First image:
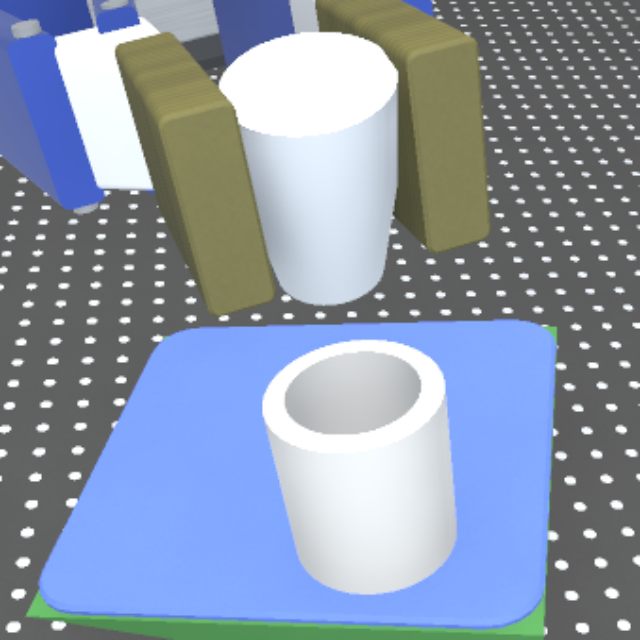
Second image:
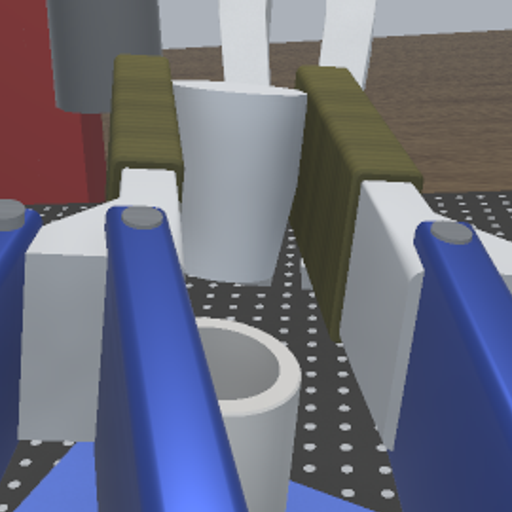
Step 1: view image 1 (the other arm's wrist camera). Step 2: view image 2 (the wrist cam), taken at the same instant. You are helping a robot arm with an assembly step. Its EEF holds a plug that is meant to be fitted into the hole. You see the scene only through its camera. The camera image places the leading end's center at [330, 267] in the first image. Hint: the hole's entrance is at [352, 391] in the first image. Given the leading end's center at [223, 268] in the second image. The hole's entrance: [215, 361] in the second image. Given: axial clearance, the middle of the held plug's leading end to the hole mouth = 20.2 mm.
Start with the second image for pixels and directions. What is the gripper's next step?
Swing the plug's back end 11.2 degrees nearer to the camera, pivoting on its leading end. Move the plug 4.7 mm further from the camera. Then guide it straight in.

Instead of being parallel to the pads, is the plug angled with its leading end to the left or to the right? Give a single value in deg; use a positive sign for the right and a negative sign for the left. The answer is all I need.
-0.8

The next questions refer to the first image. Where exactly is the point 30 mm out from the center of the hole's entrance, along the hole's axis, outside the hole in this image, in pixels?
[324, 222]

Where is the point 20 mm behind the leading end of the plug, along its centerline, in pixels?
[316, 153]

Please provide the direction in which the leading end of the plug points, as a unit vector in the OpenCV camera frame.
[0.08, 0.55, 0.83]

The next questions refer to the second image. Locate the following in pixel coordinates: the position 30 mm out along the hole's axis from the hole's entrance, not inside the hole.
[230, 202]

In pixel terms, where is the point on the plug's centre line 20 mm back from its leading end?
[233, 149]

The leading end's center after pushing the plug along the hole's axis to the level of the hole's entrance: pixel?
[213, 376]

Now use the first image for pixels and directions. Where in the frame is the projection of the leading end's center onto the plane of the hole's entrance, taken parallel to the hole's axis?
[348, 375]
